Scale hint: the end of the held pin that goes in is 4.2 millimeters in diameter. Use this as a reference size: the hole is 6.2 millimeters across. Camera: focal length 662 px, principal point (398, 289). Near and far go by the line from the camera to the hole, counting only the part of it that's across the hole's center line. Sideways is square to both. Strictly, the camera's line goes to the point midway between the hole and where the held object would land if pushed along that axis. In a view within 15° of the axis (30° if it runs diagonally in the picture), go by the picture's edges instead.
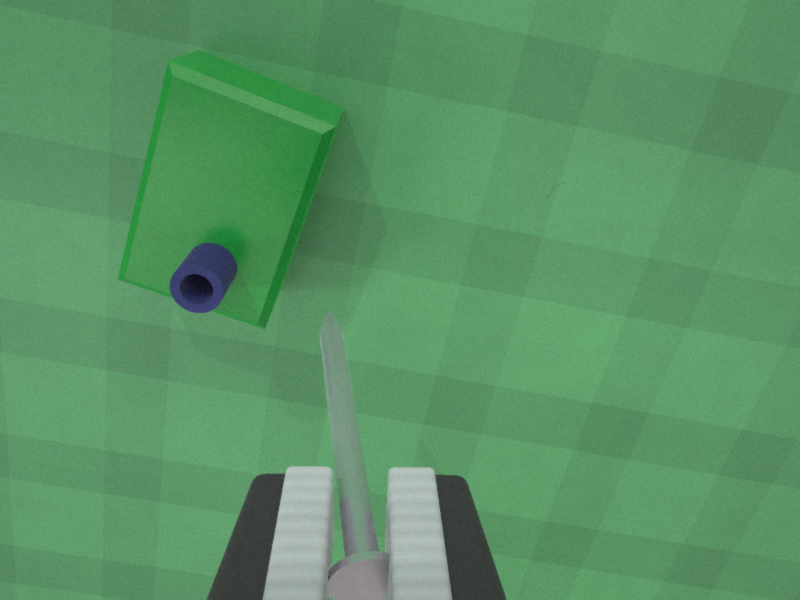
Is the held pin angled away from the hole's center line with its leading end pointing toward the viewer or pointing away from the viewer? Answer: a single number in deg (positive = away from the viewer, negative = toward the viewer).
-4
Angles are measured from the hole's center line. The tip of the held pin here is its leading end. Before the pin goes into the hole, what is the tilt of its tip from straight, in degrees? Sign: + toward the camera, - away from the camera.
+4°
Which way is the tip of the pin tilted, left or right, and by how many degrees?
Left, 13 degrees
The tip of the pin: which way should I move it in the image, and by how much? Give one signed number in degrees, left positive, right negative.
-13°
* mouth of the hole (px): (196, 289)
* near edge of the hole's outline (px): (201, 275)
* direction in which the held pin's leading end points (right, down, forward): [-0.17, -0.56, 0.81]
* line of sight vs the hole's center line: 30°
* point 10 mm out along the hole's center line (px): (179, 313)
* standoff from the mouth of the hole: 3.9 mm
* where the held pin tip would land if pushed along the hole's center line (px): (330, 303)
